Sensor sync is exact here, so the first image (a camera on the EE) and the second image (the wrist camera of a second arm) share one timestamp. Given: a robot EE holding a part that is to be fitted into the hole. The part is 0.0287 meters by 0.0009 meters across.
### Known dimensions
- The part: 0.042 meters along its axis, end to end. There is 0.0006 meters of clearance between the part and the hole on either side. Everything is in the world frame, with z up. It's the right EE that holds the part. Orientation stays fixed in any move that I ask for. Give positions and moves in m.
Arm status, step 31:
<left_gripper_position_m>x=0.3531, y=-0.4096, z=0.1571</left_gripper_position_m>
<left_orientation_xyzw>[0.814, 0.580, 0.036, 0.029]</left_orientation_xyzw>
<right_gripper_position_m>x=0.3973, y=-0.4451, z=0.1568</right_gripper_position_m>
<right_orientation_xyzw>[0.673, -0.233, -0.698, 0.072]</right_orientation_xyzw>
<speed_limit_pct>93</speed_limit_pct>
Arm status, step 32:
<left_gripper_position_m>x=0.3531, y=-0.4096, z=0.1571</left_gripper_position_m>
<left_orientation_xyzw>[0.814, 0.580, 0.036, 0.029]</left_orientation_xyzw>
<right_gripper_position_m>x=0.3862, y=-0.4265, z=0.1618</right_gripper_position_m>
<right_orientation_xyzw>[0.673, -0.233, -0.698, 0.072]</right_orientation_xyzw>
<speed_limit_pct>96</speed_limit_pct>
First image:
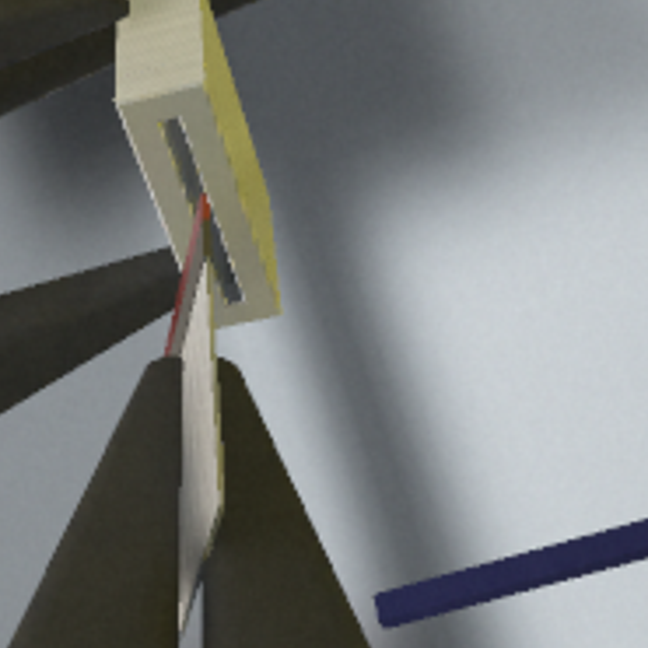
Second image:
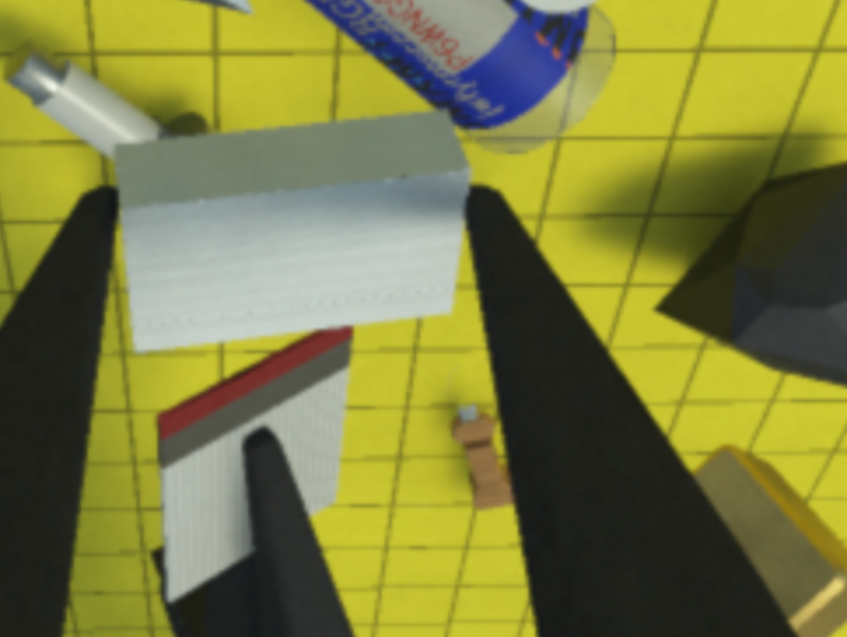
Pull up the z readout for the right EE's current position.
0.1618 m
